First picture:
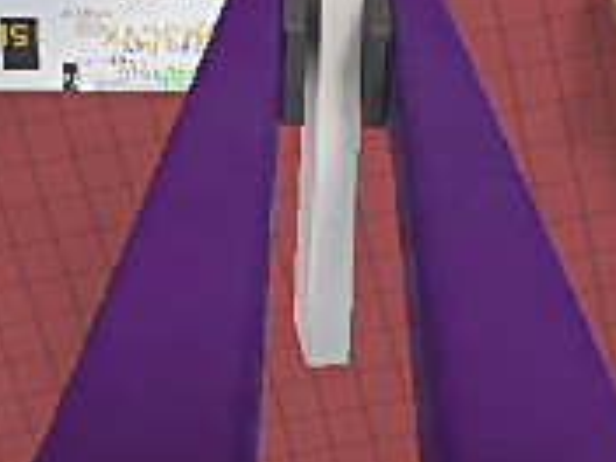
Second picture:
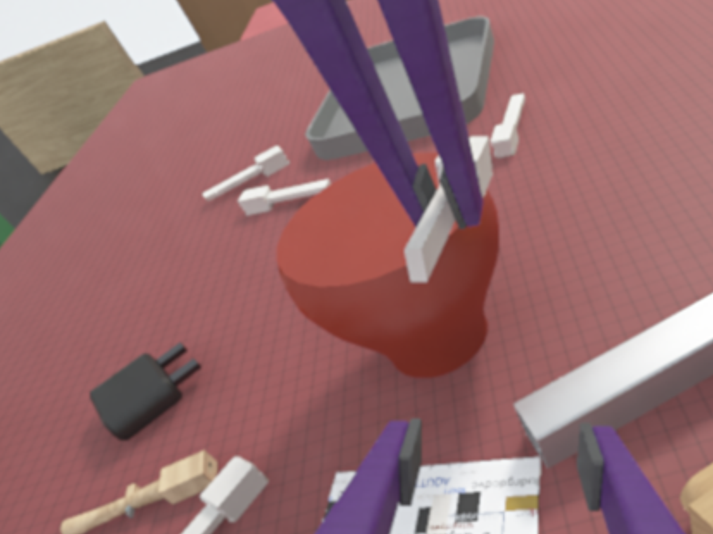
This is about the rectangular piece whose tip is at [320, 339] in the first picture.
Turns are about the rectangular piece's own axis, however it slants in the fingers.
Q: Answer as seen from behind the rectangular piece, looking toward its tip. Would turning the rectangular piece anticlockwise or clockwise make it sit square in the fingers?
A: clockwise
